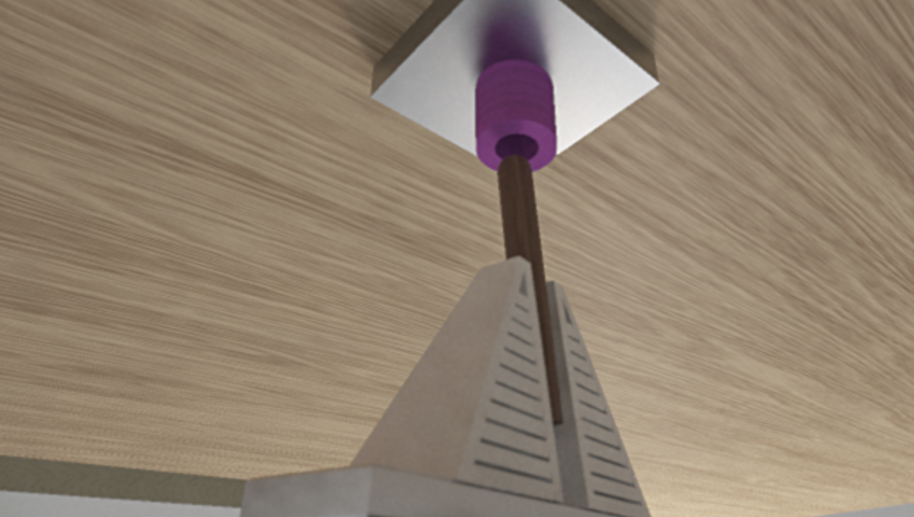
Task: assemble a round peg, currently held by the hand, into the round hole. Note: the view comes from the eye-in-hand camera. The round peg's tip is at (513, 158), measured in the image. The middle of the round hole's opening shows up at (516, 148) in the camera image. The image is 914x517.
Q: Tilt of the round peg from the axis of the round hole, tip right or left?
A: left
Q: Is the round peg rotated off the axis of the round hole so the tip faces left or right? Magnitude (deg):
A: 4° left
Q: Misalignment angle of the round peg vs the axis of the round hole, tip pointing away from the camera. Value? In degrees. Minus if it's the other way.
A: -4
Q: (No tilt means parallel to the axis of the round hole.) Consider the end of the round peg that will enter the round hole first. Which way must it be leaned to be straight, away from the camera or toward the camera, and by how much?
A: Away from the camera, 4°
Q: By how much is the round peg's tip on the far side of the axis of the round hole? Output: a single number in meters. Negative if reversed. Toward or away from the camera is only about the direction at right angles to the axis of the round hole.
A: 0.0006
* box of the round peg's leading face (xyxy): [505, 153, 520, 162]
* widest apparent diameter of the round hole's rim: 44 px
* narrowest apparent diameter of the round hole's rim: 29 px
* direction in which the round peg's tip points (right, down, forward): [-0.11, -0.93, 0.35]
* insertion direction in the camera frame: [-0.04, -0.91, 0.42]
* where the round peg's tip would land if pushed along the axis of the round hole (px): (512, 150)
